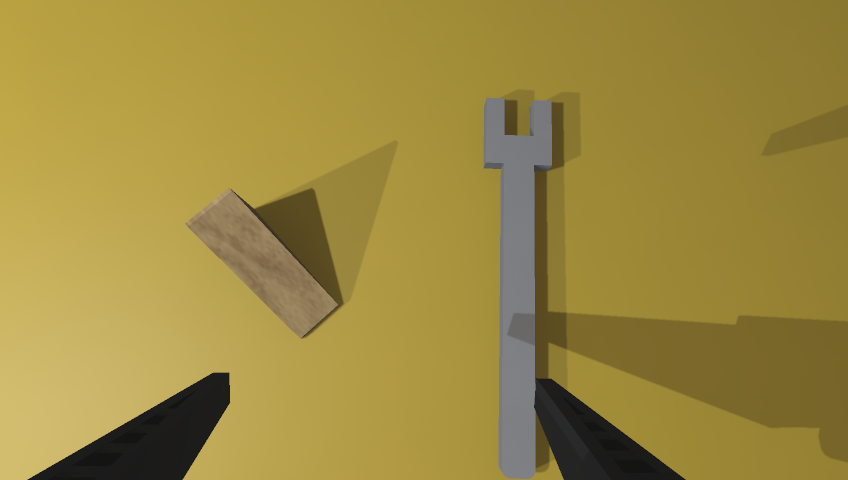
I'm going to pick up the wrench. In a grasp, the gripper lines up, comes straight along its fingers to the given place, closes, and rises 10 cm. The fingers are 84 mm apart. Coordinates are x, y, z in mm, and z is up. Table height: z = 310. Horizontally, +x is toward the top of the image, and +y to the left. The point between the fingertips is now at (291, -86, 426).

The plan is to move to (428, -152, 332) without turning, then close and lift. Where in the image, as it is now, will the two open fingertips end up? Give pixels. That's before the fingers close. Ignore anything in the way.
(441, 91) and (604, 97)

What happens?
The fingers miss it, and close on air.

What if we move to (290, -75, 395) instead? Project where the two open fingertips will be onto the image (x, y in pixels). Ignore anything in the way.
(224, 384) and (477, 388)

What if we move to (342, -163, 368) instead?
(476, 244) and (679, 250)

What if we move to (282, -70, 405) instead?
(196, 413) and (468, 417)

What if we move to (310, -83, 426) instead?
(223, 318) and (521, 324)

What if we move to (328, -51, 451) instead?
(53, 238) and (408, 248)

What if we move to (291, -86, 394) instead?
(261, 378) and (511, 383)

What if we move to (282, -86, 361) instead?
(283, 397) and (495, 400)

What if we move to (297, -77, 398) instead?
(231, 360) and (486, 365)
